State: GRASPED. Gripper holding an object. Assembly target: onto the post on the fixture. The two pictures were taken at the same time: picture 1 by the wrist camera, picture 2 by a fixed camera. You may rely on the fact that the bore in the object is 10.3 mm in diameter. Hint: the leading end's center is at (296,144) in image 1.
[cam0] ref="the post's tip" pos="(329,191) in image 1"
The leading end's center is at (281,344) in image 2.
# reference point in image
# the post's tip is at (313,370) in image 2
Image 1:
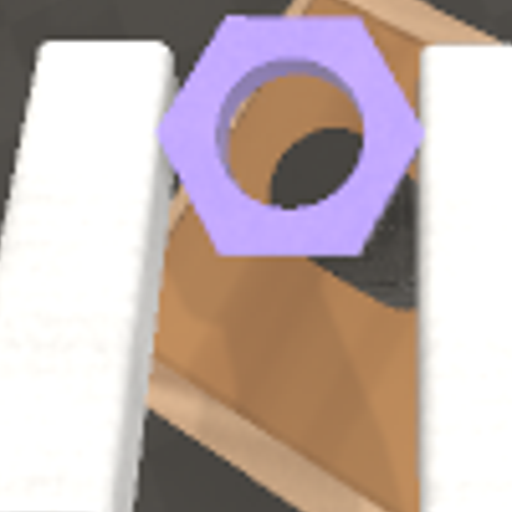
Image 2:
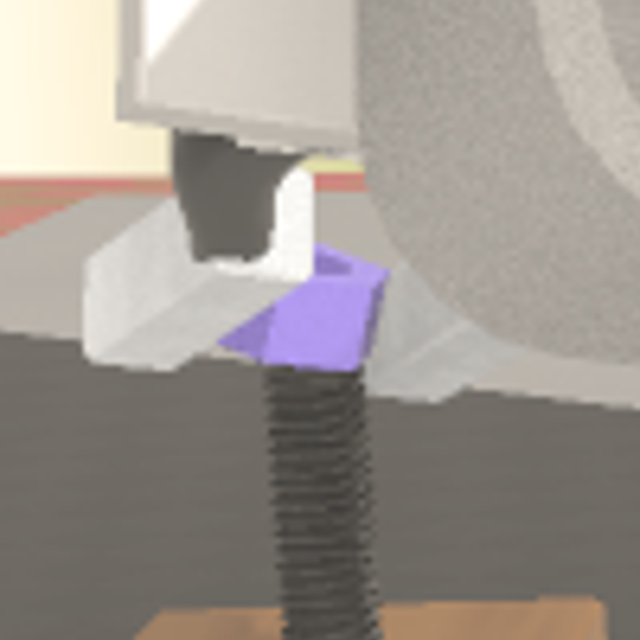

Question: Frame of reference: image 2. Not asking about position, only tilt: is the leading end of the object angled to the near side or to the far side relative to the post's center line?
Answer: Far side
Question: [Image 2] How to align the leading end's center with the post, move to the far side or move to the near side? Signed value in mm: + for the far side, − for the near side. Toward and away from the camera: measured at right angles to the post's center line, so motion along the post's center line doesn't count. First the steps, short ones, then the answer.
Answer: Image 2: leading end at (281,344), post at (313,370)
Image 1: leading end at (296,144), post at (329,191)
Let g be the gap along the axis, d the offset away from image 2's camera, and s the offset to the right in image 2
s ≈ -2.9 mm
In image 2 it looks 2.6 mm out along the axis: 0.98 g + 0.18 d = 2.6
In image 1 it looks -1.2 mm across the axis (down is positive): -0.95 d - 0.32 s = -1.2
Solving: g = 2.2 mm, d = 2.2 mm
Answer: -2.2
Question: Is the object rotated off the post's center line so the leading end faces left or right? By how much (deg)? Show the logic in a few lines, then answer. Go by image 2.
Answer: Leading end at (281,344)
10 mm back along its center line: (302,243)
If it were straight, that would be at (274,241)
The difference has a component of 28.2 px right
At about 10.65 px/mm, that's 28.2 / 10.65 = 2.6 mm
Its tail end leans asin(2.6 / 10) = 15° that way, so its leading end points left
Answer: Left, 15 degrees
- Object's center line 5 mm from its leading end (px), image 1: (292,137)
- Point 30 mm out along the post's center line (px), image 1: (193,84)
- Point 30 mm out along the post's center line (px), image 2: (291,55)
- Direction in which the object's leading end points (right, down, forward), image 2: [-0.22, 0.95, 0.22]
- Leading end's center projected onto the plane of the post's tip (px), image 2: (283,368)
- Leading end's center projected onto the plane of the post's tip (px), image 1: (304,151)
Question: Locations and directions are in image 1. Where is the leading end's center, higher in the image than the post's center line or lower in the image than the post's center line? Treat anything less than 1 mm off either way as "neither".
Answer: Higher
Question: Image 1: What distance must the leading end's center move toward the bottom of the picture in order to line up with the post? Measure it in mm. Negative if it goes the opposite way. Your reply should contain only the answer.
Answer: 3.0
